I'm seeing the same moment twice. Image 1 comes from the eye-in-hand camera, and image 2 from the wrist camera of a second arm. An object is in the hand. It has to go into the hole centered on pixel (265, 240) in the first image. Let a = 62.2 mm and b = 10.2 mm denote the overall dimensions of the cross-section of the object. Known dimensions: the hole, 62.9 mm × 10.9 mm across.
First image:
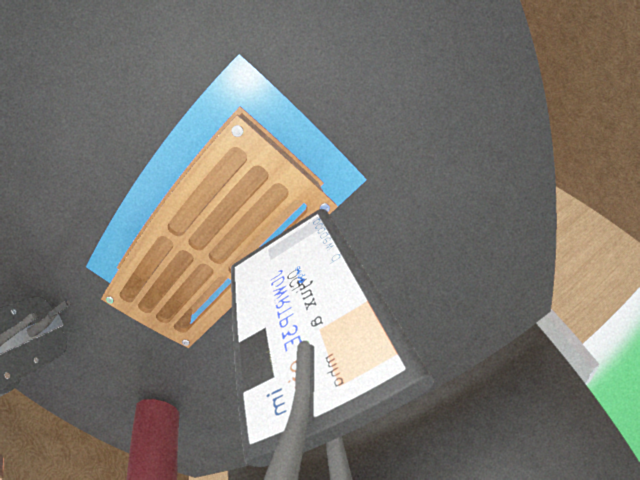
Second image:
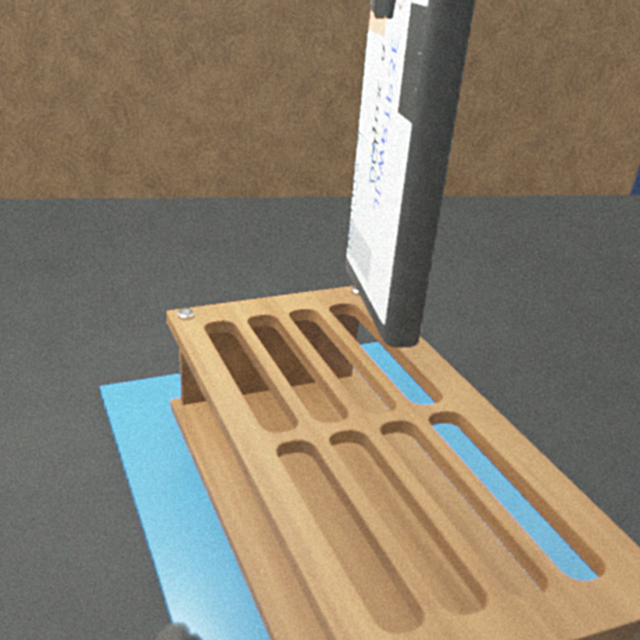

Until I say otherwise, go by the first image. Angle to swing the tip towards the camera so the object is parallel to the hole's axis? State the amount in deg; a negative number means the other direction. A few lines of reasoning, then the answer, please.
If it were straight, the object would be seen about 32° from end-on
It's seen about 31° from end-on
Its rear end leans 32 - 31 = 1° nearer to the camera, so its tip points further from the camera
Answer: 1

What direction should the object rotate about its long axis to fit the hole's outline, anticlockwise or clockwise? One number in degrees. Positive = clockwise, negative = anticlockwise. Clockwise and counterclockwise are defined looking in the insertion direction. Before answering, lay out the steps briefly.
Across its tip, its midline runs from (234, 272) to (327, 213)
Matched to the hole, that would run from (243, 280) to (319, 203)
So it's rolled about 14° clockwise
Answer: -14

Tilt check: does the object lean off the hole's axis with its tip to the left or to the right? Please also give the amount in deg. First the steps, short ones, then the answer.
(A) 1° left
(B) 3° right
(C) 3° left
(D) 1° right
Tip at (279, 243)
50 mm back along its center line: (296, 304)
If it were straight, that would be at (291, 307)
The difference has a component of 5.4 px to the right
At about 2.44 px/mm, that's 5.4 / 2.44 = 2.2 mm
Its rear end leans asin(2.2 / 50) = 3° that way, so its tip points to the left
Answer: C

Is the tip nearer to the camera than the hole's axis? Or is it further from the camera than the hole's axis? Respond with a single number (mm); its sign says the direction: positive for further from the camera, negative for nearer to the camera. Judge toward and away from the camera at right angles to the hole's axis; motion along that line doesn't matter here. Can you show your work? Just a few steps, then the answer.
The first image: tip at (279, 243), hole at (265, 240)
The second image: tip at (378, 302), hole at (380, 348)
Let g be the gap along the axis, d the offset away from the first image's camera, and s the offset to the right in the first image
s ≈ 7.1 mm
In the first image it looks 2.5 mm out along the axis: 0.52 g + 0.85 d - 0.03 s = 2.5
In the second image it looks 14.3 mm out along the axis: 0.86 g - 0.08 d + 0.5 s = 14.3
Solving: g = 12.1 mm, d = -4.2 mm
Answer: -4.2

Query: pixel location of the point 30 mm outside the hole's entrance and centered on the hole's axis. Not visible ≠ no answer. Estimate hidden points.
(269, 271)

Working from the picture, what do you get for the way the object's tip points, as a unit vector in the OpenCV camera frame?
[-0.24, -0.48, 0.84]

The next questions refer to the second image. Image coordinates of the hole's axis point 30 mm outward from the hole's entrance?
(394, 260)

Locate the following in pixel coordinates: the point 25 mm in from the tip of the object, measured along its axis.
(388, 224)

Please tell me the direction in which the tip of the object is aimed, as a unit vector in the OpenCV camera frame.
[-0.01, 0.83, 0.55]

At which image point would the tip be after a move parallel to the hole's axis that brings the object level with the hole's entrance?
(373, 335)

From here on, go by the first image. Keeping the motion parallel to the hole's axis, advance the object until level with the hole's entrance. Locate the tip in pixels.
(277, 232)
